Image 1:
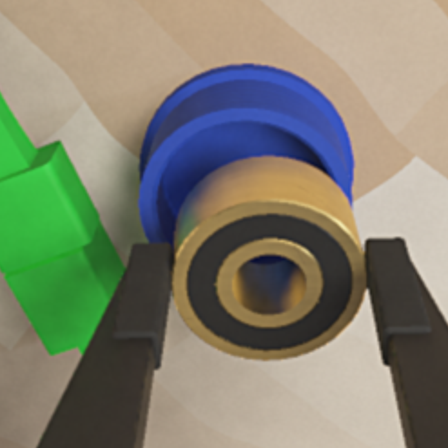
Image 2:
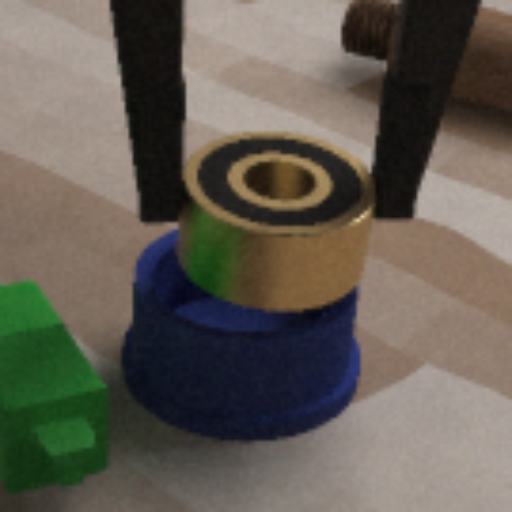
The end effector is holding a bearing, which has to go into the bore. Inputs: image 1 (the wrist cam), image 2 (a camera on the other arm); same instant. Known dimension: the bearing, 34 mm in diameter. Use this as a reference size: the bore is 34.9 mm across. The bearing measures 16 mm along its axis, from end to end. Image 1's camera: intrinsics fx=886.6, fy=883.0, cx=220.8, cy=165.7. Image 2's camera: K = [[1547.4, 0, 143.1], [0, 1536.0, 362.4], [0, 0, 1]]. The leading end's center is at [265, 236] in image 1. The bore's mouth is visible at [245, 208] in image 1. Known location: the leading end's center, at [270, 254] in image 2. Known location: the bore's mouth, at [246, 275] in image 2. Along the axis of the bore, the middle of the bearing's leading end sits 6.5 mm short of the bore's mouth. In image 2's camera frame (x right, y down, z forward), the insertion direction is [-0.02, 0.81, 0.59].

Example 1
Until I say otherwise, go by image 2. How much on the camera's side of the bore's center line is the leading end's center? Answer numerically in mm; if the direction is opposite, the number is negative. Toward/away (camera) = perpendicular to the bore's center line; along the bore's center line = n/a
+2.3

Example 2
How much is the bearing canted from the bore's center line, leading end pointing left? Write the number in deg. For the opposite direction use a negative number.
+2.3

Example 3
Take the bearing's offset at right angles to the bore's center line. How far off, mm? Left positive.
-4.1 mm

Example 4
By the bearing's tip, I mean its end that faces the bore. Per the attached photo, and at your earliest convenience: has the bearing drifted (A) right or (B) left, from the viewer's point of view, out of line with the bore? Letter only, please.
A

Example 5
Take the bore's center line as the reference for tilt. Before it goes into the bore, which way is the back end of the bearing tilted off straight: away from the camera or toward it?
The back end is tilted 3.3° toward the camera.

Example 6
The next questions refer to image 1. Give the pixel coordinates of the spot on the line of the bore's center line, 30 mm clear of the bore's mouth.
[243, 290]

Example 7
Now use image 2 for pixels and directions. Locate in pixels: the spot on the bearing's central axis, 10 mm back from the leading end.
[276, 208]

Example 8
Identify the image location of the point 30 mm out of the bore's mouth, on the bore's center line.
[256, 130]

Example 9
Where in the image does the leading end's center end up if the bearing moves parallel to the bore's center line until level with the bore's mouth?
[268, 283]

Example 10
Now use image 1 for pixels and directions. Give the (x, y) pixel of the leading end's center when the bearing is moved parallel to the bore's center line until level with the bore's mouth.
[265, 220]

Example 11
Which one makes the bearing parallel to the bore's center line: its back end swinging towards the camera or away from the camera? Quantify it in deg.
3.6° towards

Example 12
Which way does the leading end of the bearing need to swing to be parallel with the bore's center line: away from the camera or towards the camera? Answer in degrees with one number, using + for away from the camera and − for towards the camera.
+3.6
